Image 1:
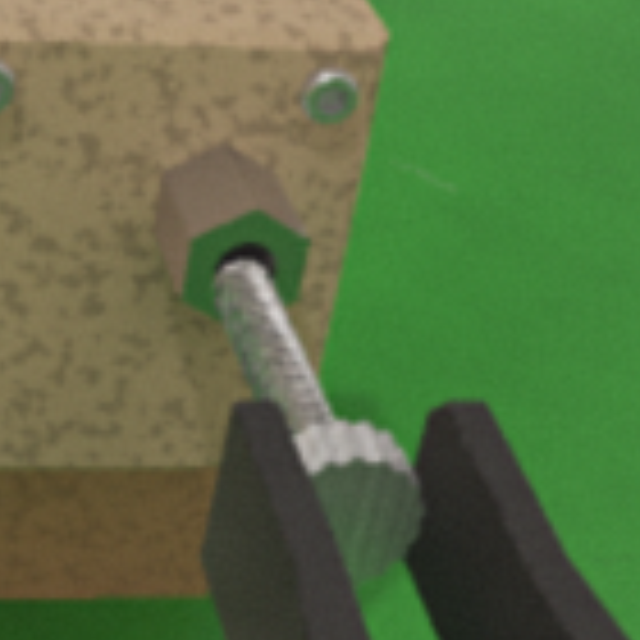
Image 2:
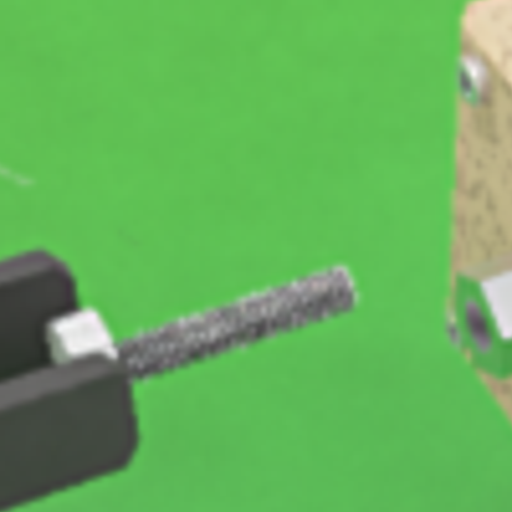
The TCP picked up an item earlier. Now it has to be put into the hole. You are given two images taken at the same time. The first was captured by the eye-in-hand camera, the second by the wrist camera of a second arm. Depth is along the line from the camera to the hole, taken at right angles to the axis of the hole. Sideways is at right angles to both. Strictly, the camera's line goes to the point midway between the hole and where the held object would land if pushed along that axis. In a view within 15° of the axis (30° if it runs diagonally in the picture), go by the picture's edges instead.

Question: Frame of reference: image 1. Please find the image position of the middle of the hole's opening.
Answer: (245, 270)
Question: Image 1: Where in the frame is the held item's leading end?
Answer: (240, 286)
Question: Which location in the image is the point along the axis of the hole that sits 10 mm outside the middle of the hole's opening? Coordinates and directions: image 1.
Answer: (274, 335)
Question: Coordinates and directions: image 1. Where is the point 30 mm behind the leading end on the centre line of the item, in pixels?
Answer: (341, 525)
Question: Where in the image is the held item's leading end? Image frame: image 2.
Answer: (347, 287)
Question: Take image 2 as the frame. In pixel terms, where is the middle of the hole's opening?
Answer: (477, 326)
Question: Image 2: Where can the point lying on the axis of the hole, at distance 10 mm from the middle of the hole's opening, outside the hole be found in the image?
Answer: (394, 356)
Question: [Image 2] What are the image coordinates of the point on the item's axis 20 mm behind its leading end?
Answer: (167, 349)
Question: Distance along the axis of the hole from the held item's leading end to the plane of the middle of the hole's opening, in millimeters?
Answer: 13.0 mm
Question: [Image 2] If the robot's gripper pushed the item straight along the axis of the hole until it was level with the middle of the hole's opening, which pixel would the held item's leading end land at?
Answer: (458, 250)
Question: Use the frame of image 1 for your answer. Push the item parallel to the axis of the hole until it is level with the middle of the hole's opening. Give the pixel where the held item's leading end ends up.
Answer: (203, 203)
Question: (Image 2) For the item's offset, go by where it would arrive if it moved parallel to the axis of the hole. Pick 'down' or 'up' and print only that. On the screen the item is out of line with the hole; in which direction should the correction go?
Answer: down
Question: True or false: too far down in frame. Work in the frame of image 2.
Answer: False
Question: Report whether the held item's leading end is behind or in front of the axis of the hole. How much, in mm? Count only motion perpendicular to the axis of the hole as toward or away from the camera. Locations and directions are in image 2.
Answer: in front, 1.7 mm
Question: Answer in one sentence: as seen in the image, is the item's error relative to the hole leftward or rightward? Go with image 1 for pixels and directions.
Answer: Its error is leftward.
